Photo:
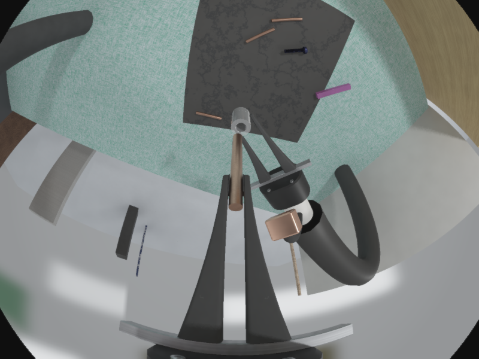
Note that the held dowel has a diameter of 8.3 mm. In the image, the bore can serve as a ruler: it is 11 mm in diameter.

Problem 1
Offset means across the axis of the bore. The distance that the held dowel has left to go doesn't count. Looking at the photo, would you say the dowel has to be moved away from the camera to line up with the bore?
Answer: Yes

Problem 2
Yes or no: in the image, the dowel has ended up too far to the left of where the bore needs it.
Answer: Yes
